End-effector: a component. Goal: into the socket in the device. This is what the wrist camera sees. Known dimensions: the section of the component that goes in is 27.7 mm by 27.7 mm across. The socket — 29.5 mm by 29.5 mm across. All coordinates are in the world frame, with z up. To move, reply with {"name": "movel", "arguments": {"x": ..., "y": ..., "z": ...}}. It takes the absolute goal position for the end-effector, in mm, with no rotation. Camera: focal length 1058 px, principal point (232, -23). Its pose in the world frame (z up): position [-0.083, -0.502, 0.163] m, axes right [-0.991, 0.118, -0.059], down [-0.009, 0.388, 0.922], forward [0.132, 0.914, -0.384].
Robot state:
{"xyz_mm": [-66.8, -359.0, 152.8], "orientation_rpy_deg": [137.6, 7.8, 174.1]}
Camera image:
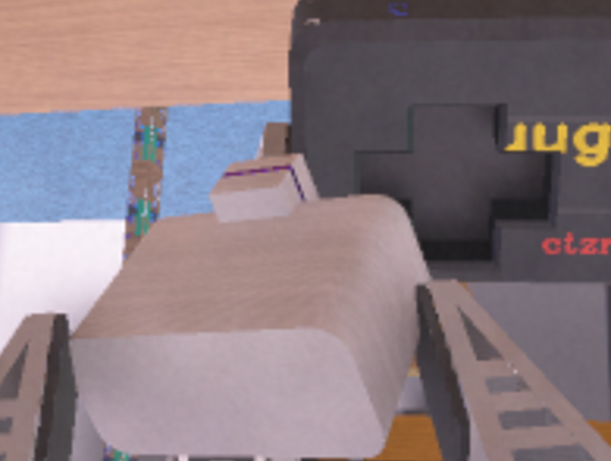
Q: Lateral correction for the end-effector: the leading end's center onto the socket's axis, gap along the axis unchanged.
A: {"name": "movel", "arguments": {"x": -90.5, "y": -357.1, "z": 153.6}}
